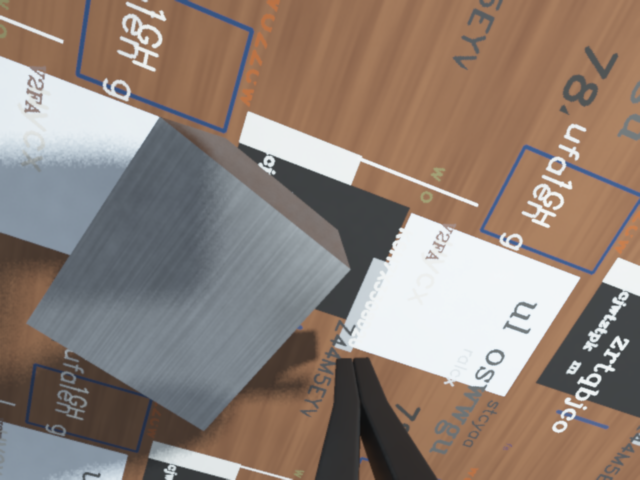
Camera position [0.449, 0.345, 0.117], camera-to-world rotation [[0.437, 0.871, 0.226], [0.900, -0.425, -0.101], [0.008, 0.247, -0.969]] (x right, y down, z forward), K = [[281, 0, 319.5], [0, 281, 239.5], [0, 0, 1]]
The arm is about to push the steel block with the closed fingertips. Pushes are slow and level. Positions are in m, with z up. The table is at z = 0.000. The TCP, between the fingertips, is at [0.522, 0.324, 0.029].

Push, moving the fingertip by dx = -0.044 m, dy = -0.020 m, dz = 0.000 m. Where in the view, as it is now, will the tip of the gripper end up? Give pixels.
[246, 300]

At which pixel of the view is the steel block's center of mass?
[216, 266]

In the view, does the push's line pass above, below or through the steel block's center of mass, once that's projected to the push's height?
Through it

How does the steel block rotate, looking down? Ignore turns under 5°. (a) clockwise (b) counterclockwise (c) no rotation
c

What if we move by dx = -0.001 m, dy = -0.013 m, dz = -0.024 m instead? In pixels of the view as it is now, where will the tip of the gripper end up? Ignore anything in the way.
[319, 347]

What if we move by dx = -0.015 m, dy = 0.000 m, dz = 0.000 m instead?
[336, 344]

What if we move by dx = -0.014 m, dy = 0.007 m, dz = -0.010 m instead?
[351, 323]

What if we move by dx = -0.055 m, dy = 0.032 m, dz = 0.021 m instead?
[390, 216]

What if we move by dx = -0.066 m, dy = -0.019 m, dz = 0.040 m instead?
[141, 300]
